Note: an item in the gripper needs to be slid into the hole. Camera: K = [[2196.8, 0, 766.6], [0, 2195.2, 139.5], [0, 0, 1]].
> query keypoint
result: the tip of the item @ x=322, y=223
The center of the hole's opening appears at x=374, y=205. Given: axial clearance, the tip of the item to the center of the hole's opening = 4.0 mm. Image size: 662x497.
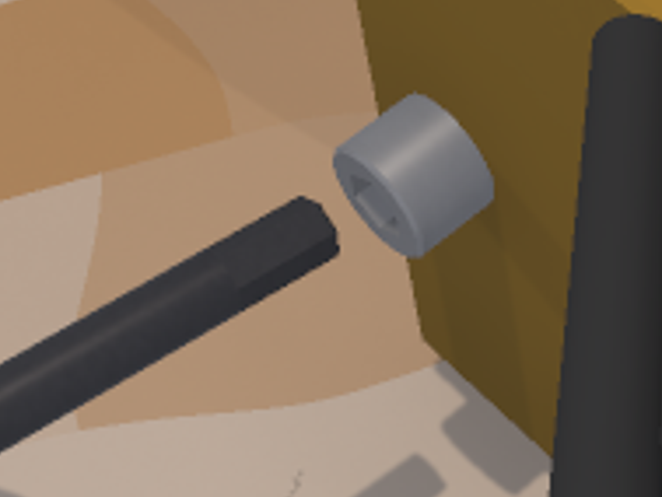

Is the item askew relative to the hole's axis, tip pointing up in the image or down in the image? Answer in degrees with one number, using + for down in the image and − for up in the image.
7
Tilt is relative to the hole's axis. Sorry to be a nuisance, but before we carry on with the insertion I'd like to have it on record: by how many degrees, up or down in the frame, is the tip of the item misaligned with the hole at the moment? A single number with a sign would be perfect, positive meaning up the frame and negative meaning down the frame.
-7°
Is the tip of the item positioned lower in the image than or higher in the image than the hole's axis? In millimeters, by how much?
higher, 1.4 mm
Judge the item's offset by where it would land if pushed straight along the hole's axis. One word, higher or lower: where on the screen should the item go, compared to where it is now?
lower
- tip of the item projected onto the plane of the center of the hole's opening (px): x=358, y=196
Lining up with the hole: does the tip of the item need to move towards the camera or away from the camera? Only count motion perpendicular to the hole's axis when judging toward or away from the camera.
towards
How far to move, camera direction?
2.2 mm toward the camera.
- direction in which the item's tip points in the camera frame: [0.74, -0.46, 0.48]
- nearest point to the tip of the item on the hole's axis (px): x=338, y=232
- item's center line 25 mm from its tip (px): x=61, y=373
